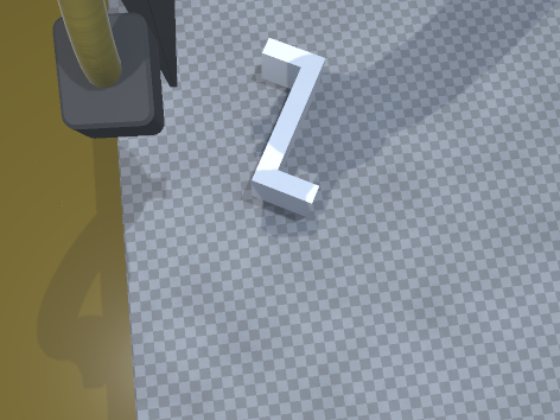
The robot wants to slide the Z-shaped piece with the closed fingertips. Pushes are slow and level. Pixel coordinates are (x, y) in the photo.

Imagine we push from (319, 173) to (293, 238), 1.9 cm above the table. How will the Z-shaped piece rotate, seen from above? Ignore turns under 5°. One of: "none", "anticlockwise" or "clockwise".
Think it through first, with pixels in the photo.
In the photo, it goes mostly down.
The center of mass is at (288, 127).
The push's line passes right of the center of mass.
Pushing down, right of the center of mass, turns it clockwise.
Answer: clockwise
